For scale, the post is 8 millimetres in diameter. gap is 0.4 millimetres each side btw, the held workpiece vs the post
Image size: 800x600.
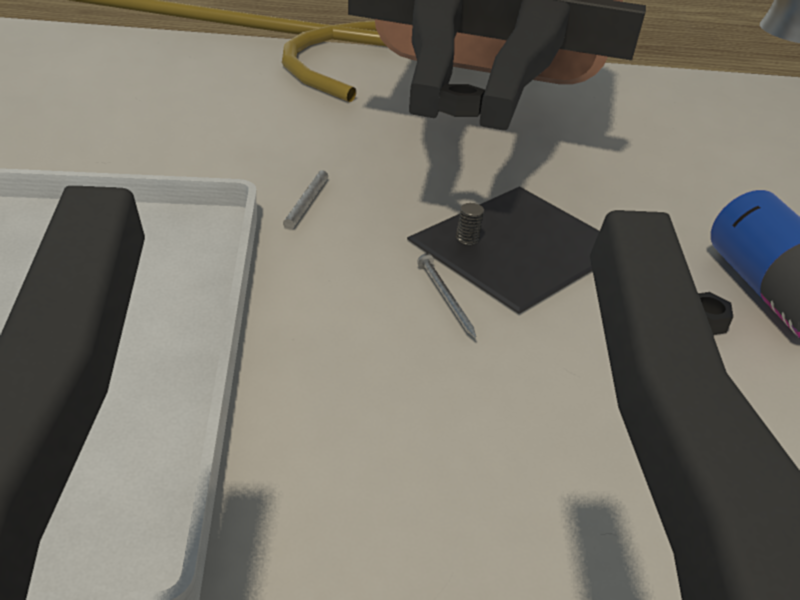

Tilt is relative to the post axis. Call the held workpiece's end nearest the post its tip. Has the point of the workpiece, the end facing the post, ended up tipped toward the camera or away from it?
Toward the camera
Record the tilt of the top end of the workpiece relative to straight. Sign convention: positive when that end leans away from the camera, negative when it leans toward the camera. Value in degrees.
8°
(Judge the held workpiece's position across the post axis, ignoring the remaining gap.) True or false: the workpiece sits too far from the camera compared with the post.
True
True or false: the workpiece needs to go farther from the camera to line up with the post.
False
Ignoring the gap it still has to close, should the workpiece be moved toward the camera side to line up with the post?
Yes
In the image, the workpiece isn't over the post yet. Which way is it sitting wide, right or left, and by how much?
Left, 8.4 mm
